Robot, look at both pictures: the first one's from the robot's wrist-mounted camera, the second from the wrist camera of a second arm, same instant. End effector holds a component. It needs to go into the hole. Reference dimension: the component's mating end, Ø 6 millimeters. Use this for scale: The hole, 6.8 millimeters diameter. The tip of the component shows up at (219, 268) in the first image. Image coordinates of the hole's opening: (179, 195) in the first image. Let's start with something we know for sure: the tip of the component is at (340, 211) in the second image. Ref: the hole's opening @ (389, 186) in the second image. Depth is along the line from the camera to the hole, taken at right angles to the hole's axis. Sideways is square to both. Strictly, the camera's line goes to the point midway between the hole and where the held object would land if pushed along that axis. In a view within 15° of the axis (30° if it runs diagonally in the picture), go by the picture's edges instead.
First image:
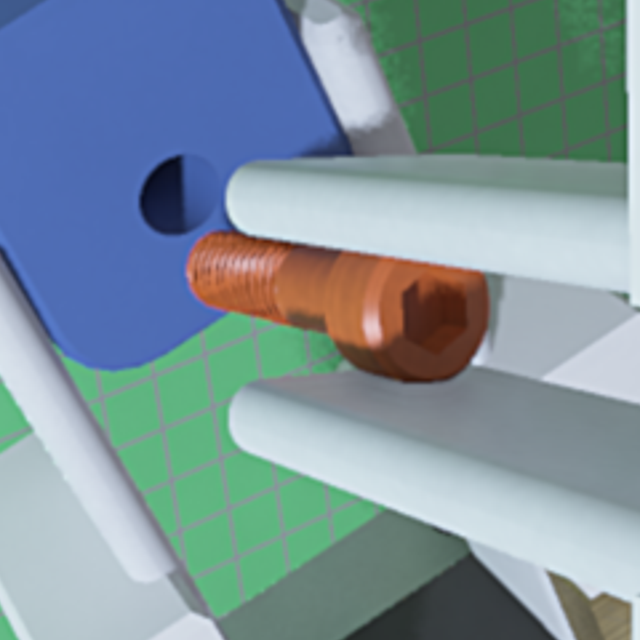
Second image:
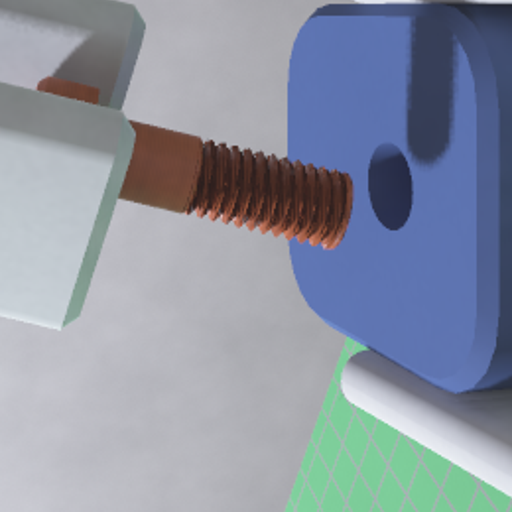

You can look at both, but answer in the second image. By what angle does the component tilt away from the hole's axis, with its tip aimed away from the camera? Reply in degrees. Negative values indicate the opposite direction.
-10

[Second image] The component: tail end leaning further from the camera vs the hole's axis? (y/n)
yes

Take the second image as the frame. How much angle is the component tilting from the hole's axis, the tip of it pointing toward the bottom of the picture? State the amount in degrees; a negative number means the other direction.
+16

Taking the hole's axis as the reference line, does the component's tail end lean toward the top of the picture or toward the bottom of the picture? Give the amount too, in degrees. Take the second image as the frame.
up, 16°

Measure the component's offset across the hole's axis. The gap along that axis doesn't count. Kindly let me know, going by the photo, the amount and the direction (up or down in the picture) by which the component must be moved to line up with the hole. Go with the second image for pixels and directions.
Up, 1.7 mm

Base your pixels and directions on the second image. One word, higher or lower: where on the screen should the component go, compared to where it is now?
higher

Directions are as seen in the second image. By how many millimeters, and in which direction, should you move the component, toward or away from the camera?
3.1 mm away from the camera
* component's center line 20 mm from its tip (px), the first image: (392, 302)
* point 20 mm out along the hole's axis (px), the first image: (309, 309)
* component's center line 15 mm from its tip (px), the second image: (143, 163)
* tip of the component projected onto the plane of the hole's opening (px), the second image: (412, 207)
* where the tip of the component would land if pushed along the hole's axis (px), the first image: (185, 236)

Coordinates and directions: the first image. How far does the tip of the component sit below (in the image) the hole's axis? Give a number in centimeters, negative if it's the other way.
+0.21
